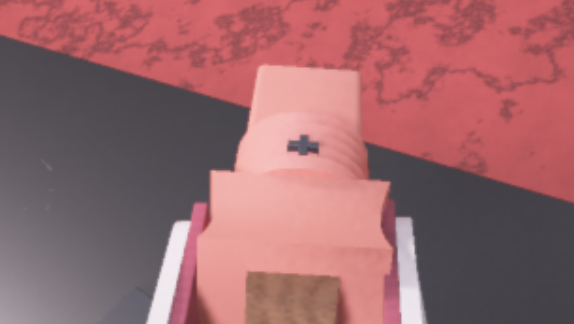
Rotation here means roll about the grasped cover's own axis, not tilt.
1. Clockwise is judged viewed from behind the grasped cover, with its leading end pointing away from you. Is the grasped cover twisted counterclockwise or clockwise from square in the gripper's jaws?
clockwise
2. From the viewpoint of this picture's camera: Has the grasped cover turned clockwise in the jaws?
yes
